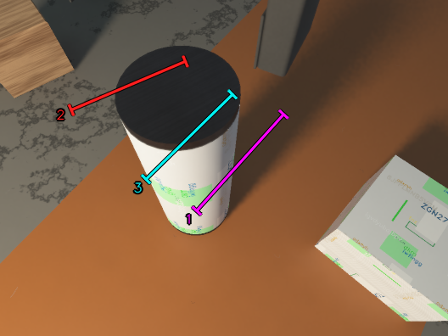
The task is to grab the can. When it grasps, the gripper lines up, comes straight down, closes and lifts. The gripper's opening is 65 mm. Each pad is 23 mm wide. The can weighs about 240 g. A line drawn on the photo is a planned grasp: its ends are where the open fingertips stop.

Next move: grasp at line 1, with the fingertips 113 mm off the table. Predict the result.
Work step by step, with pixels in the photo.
Open fingertips: (196, 210) and (283, 114)
Way in: clear.
The fingers overlap it by 21 mm from their tips.
They meet a corner or a slope.
That's too steep for friction to hold.
Answer: It slips out as the fingers close.
